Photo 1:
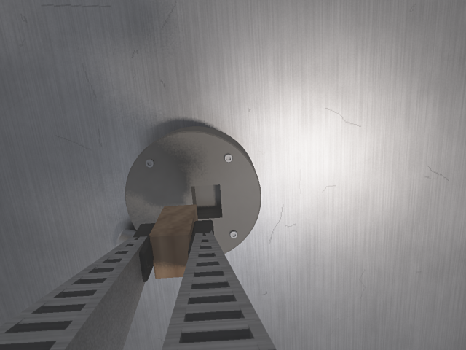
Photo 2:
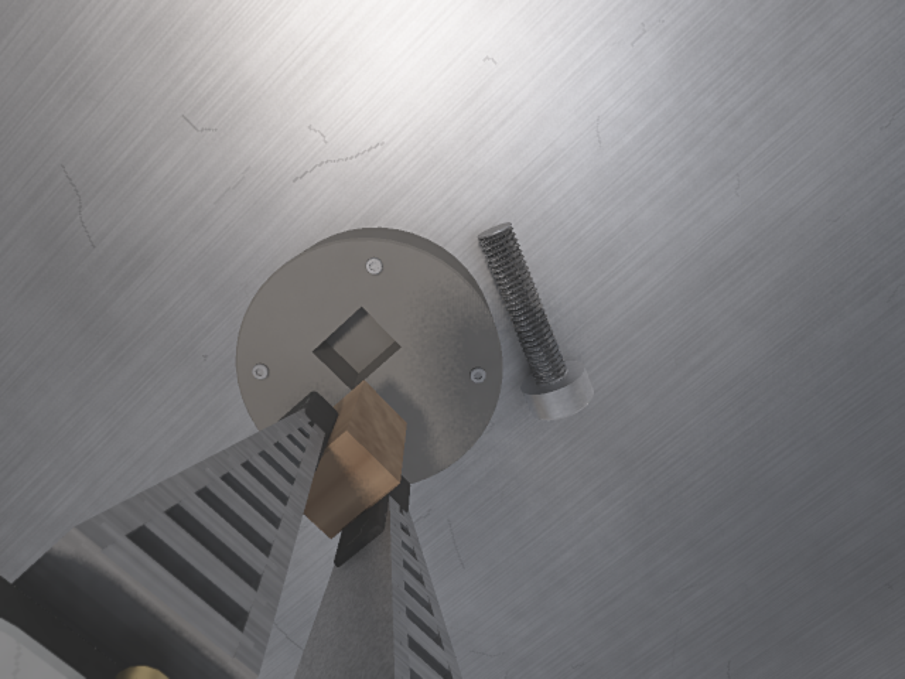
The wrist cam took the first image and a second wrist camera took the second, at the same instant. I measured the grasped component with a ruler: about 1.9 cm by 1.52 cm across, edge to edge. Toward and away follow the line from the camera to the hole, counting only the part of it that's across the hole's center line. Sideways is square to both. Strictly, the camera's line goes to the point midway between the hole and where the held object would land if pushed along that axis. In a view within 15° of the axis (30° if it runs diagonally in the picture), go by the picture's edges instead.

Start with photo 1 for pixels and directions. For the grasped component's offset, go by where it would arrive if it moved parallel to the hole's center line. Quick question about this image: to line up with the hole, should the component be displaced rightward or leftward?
It should be displaced rightward.
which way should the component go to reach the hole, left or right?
right
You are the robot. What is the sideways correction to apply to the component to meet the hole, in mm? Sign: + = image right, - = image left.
+9.5 mm
